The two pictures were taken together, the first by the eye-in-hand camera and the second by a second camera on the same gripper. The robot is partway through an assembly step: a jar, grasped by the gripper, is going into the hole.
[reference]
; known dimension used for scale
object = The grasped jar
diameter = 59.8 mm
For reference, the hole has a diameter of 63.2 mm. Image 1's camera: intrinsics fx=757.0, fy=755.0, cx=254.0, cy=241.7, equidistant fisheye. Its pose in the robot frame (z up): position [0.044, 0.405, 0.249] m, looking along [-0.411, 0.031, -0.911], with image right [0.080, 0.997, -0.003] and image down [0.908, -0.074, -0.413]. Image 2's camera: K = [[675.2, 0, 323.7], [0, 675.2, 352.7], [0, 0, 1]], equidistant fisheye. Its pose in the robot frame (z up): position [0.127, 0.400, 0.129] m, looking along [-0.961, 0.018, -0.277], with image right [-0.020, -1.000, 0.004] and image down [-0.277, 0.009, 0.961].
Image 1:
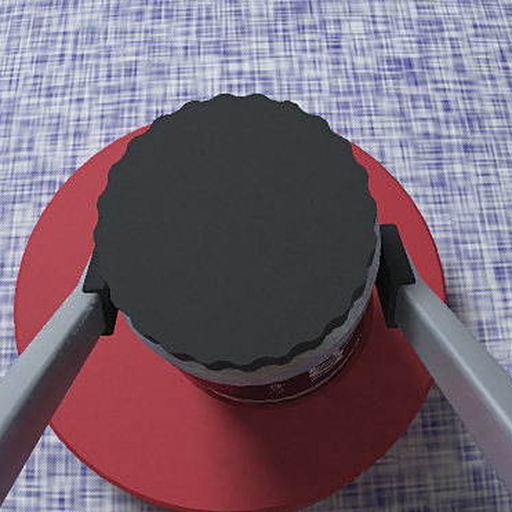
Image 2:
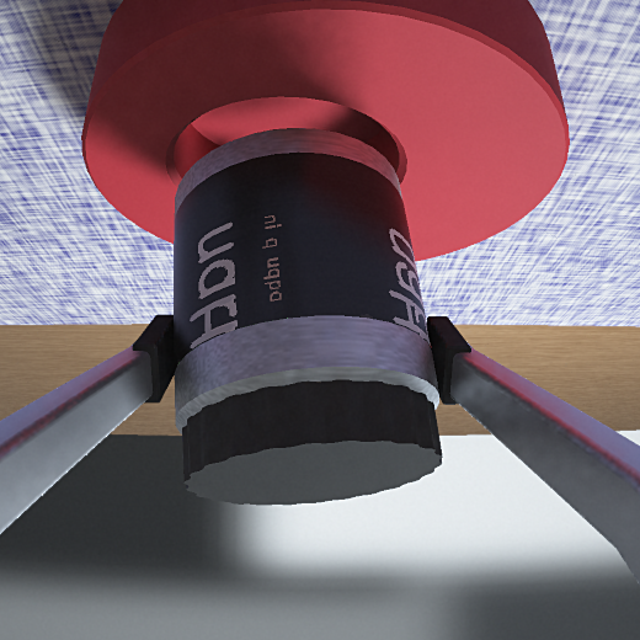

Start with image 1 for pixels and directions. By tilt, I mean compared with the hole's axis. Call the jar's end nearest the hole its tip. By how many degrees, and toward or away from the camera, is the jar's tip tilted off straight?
8 degrees, away from the camera.
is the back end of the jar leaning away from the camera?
no
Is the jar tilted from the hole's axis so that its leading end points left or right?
Right
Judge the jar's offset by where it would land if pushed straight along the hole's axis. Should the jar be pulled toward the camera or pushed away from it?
pushed
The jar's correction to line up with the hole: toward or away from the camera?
Away
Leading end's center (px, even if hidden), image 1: (263, 300)
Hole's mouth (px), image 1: (264, 302)
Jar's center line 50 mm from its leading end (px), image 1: (245, 255)
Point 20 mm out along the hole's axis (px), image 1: (265, 278)
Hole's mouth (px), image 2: (286, 170)
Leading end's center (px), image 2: (287, 199)
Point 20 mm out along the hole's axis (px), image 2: (284, 234)
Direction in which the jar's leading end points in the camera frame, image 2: [-0.10, -0.91, 0.40]
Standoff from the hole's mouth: 11.1 mm
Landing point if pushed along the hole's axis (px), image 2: (288, 163)
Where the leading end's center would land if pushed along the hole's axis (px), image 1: (263, 313)
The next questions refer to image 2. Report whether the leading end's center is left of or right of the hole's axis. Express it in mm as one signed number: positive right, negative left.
0.5
